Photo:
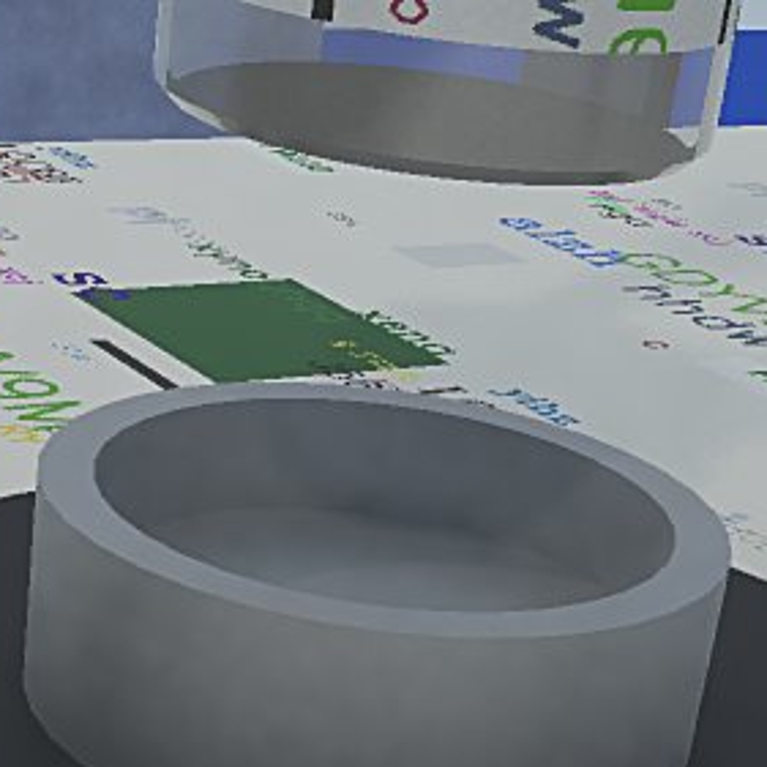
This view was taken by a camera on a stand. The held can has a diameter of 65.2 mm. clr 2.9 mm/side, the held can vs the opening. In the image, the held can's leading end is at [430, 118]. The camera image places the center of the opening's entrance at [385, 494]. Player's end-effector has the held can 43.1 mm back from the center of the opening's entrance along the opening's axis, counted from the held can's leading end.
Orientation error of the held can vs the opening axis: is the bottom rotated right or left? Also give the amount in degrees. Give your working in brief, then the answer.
Bottom at [430, 118]
10 mm back along its center line: [443, 29]
If it were straight, that would be at [443, 29]
The difference has a component of 0.0 px left
At about 8.74 px/mm, that's 0.0 / 8.74 = 0.0 mm
Its top leans asin(0.0 / 10) = 0° that way
Answer: 0°
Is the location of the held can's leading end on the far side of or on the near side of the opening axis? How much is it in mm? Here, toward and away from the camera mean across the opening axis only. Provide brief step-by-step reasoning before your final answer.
Bottom at [430, 118], opening at [385, 494]
Gap along the axis ≈ 43.1 mm
Pushed straight in, it lands at [382, 469]
Its miss has a component of 24.5 px to the far side
Scale that way ≈ 2.73 px/mm
Offset = 24.5 / 2.73 = 9.0 mm
Answer: 9.0 mm to the far side
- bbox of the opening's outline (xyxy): [93, 398, 675, 611]
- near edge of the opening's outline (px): [370, 604]
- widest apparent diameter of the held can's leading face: 525 px
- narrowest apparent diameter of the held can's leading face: 105 px
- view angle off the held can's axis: 79°
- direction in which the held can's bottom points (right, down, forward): [-0.11, 0.88, 0.47]
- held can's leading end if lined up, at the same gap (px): [435, 135]
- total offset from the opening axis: 9.0 mm
